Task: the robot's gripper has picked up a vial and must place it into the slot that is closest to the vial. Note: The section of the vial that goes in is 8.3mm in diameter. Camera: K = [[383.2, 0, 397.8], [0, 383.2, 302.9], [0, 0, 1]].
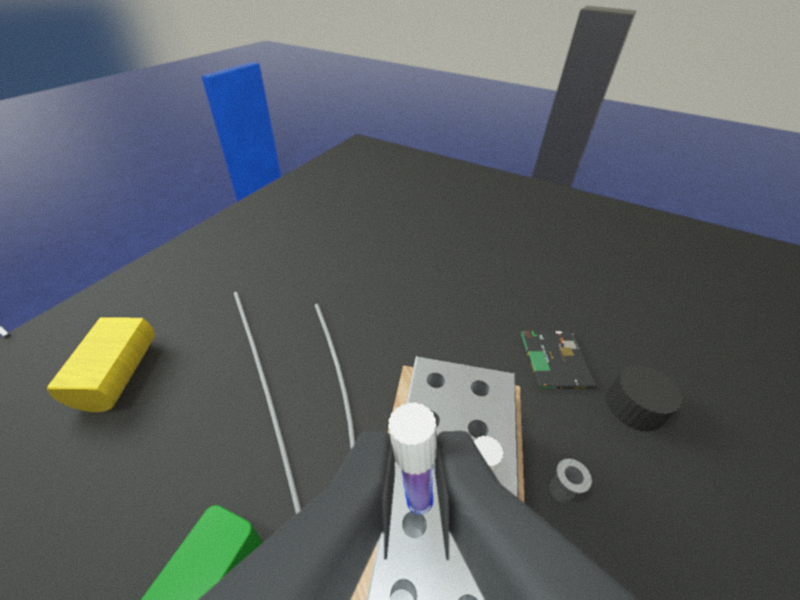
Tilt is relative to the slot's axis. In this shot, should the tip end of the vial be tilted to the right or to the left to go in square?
It should be tilted to the left.
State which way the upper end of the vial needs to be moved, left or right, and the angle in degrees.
Right, 7 degrees
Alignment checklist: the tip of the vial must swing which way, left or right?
left
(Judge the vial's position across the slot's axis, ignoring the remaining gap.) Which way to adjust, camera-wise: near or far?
Far.
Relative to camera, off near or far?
Near
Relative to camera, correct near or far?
Far
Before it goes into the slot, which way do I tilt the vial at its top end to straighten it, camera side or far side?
Camera side
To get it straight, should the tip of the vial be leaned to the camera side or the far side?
Lean it 2° to the far side.
